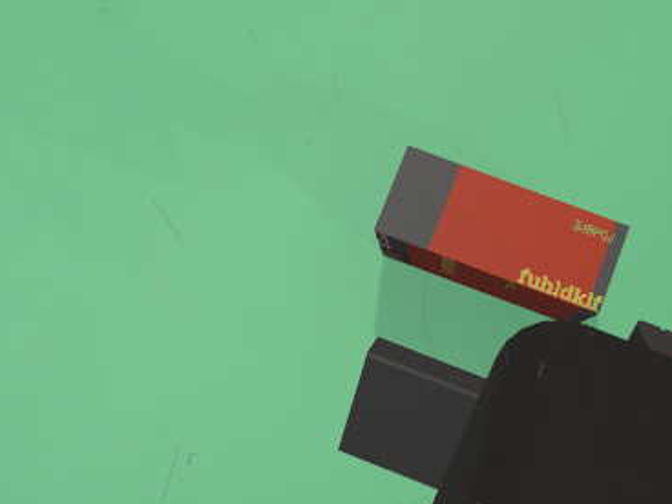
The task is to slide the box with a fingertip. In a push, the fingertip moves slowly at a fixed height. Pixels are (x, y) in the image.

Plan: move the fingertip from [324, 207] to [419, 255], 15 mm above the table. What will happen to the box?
It slides, and turns counterclockwise by about 15° (seen from above).

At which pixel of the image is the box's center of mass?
[496, 242]

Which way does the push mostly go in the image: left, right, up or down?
right
